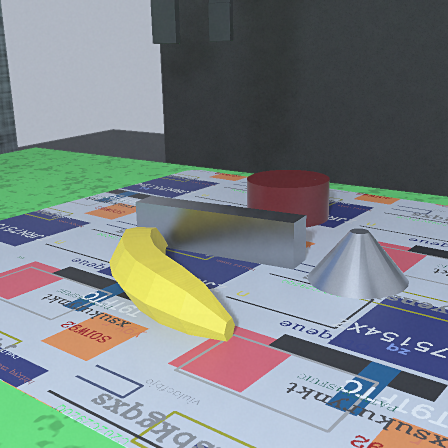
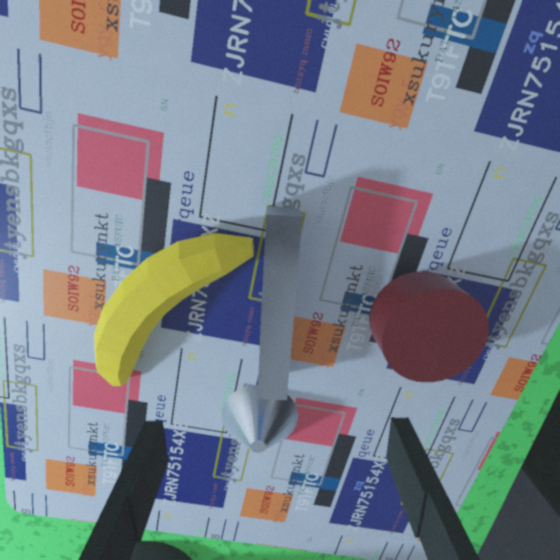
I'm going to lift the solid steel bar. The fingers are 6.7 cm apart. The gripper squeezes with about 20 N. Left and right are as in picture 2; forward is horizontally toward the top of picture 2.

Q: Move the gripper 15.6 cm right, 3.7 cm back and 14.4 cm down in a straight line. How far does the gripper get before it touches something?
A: About 15.9 cm
